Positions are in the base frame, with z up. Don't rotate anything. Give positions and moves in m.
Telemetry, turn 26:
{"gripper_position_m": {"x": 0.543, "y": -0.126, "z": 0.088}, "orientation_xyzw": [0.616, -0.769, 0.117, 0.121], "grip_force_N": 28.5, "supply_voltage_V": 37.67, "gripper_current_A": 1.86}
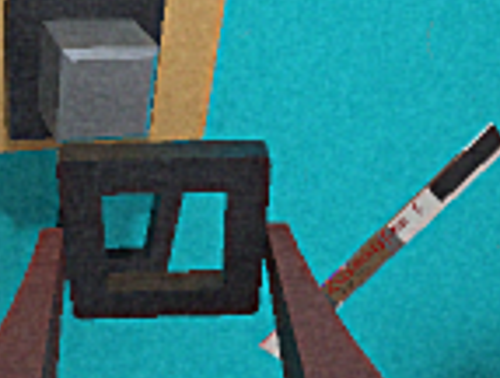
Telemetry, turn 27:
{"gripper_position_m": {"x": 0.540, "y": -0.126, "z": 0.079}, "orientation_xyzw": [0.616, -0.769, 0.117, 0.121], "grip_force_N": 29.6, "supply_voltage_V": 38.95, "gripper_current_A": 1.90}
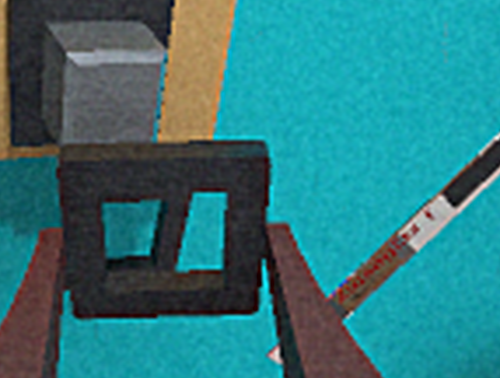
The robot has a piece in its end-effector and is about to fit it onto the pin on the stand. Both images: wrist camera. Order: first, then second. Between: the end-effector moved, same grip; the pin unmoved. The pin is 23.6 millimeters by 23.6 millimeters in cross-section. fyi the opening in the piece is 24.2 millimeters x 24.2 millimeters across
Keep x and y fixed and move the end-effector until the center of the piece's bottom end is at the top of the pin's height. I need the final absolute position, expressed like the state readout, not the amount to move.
{"x": 0.540, "y": -0.126, "z": 0.045}
